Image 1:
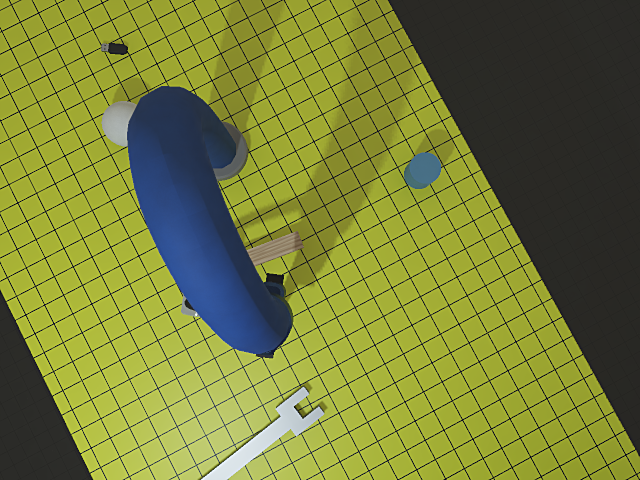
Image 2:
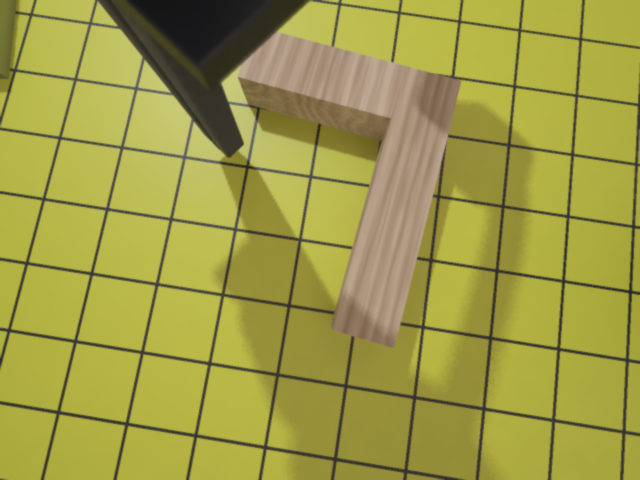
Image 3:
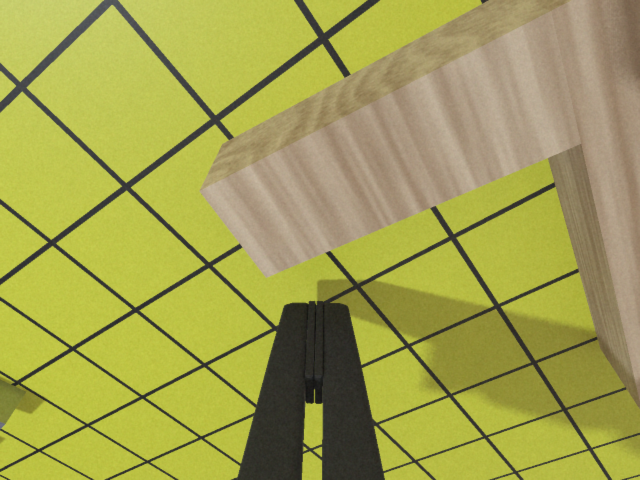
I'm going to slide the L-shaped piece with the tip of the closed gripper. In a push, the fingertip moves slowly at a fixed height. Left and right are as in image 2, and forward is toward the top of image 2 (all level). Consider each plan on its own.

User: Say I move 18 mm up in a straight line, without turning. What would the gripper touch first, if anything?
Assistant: Nothing

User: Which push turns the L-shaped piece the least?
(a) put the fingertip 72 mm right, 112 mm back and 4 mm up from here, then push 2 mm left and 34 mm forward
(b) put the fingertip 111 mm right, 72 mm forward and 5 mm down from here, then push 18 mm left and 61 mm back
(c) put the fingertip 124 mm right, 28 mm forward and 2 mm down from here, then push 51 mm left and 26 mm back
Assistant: (a)

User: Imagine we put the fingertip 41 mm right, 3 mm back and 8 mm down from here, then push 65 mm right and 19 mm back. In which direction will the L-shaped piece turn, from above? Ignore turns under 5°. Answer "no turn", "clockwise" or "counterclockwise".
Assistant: no turn

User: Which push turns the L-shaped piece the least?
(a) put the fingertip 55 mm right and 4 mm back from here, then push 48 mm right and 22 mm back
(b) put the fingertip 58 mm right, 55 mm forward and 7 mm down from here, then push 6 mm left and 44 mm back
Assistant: (a)

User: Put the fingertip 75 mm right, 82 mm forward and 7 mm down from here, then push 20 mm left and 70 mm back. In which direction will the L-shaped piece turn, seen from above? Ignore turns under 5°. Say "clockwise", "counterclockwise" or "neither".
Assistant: counterclockwise

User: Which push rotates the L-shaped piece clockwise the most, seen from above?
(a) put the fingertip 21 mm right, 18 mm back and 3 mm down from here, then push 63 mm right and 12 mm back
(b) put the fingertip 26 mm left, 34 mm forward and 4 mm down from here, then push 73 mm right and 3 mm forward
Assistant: (b)

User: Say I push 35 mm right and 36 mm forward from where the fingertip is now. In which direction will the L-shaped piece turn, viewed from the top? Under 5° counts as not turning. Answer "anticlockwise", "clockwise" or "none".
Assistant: clockwise

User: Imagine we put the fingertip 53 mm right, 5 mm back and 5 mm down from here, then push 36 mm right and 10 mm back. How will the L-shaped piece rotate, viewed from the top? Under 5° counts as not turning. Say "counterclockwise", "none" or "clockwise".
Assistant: none

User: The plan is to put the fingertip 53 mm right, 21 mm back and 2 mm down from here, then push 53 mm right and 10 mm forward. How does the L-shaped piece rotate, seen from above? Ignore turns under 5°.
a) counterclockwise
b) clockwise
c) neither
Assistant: a

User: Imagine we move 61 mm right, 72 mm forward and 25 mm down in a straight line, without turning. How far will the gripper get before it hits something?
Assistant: About 19 mm

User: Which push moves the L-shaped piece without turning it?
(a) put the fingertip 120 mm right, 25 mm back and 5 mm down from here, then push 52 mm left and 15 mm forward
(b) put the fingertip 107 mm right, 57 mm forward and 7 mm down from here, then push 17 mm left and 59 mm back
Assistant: (a)
